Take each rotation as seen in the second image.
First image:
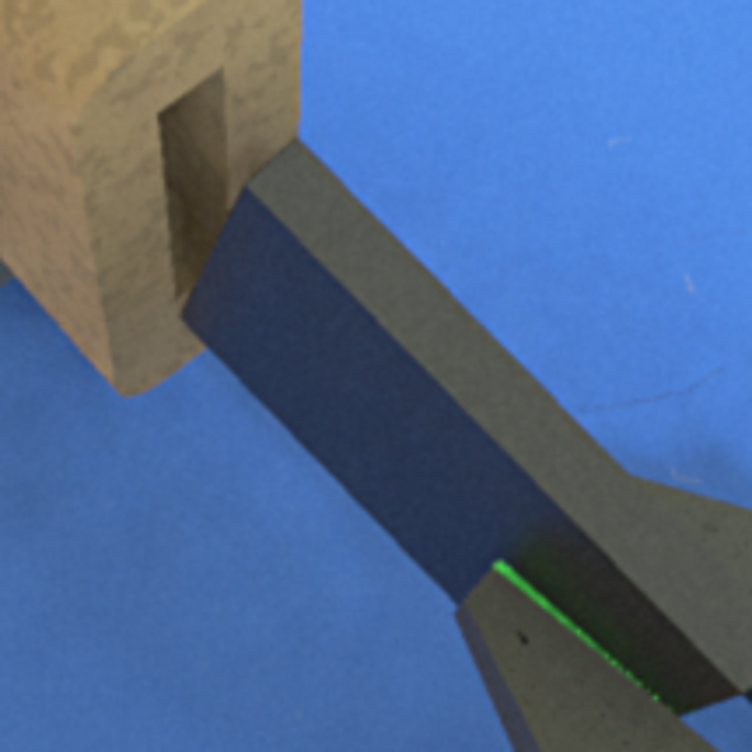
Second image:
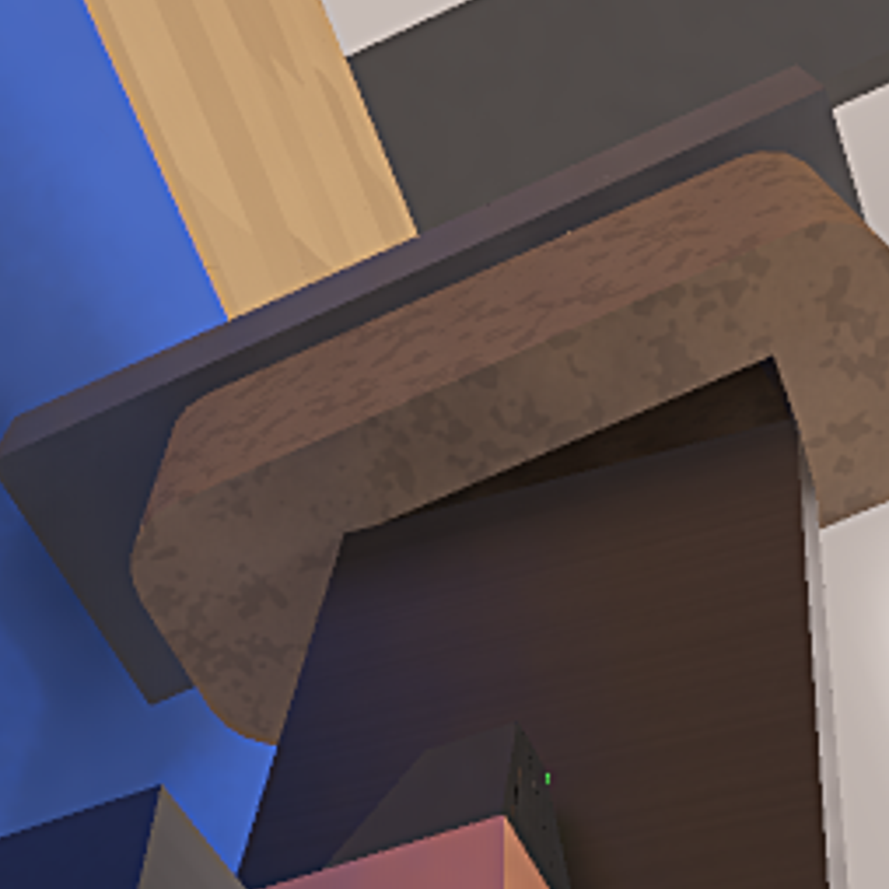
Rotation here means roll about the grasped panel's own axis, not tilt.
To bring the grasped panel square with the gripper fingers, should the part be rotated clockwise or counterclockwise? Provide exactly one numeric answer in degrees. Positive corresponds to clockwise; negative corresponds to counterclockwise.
-3
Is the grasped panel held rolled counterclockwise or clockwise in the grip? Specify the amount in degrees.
Clockwise, 3°
